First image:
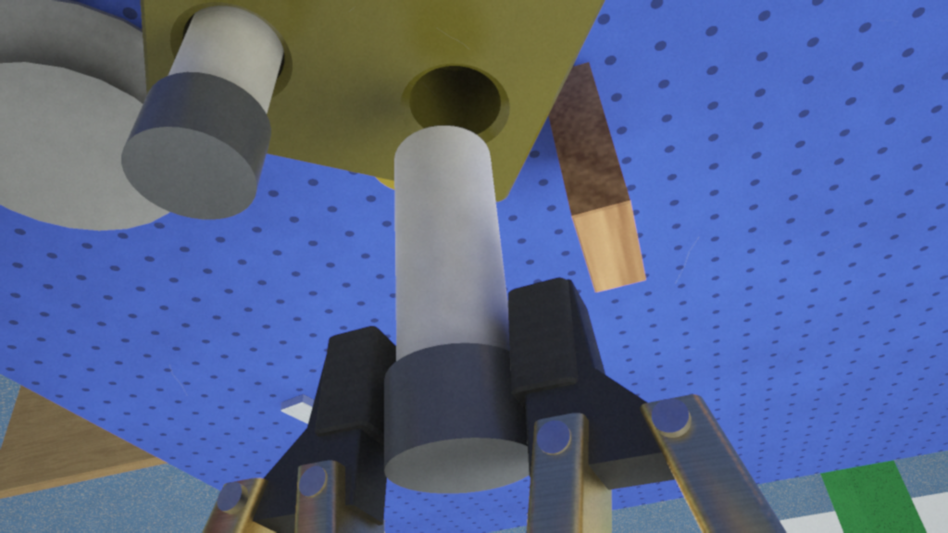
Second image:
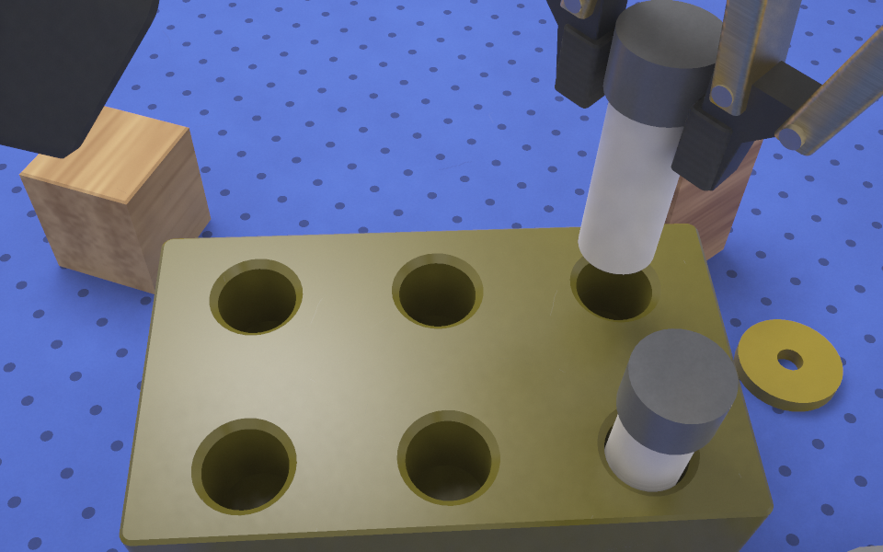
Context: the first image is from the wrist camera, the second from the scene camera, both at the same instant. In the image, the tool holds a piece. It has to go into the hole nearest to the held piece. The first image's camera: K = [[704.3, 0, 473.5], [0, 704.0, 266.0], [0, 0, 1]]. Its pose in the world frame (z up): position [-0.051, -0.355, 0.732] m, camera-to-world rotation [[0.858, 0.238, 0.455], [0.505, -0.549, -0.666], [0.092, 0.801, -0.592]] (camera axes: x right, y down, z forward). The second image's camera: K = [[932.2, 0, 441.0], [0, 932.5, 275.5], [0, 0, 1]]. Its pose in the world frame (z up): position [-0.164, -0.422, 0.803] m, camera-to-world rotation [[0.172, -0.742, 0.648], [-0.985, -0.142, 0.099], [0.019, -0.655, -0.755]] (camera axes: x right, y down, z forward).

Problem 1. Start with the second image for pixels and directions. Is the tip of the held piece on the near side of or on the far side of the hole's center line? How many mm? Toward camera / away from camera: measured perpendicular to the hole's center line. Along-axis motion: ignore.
Near side, 5 mm
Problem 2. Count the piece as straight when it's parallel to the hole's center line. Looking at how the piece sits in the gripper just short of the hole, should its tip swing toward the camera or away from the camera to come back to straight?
Its tip should swing 4.6° away from the camera.
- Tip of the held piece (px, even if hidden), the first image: (442, 157)
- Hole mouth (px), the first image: (455, 109)
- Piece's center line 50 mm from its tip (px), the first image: (456, 378)
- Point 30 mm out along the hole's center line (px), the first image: (452, 205)
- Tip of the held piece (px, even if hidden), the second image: (615, 247)
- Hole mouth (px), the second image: (615, 284)
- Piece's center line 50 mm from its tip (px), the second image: (657, 91)
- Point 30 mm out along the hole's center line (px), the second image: (636, 215)
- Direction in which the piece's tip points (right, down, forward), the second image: [-0.04, 0.65, 0.76]
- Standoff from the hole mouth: 22 mm
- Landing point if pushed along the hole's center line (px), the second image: (601, 295)
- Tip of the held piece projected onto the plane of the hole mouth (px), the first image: (444, 91)
